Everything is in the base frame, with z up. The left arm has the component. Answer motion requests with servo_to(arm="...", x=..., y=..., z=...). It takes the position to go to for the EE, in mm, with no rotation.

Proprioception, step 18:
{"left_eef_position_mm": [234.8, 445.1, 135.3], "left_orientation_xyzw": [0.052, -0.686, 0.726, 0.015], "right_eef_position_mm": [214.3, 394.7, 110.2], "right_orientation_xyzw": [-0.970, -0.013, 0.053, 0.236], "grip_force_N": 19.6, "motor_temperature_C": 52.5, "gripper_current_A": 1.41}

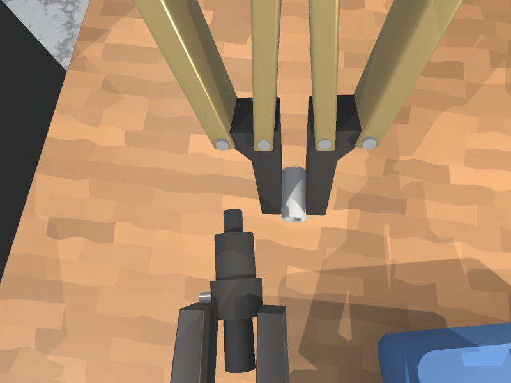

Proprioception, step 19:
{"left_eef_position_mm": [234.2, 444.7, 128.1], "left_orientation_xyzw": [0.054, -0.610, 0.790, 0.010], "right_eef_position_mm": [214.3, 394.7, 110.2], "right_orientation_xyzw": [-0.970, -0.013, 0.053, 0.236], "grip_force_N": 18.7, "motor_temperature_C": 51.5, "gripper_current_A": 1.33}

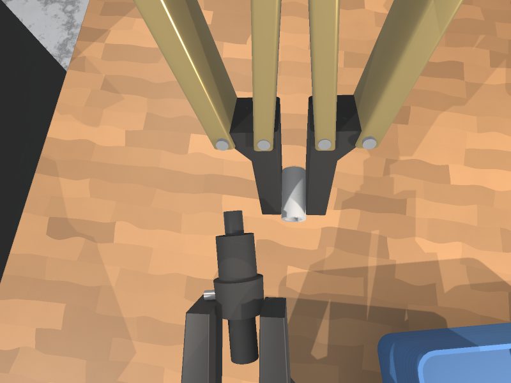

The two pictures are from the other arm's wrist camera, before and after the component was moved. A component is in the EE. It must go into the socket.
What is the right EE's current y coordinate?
394.7

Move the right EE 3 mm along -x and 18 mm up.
servo_to(arm="right", x=211.3, y=394.7, z=128.2)
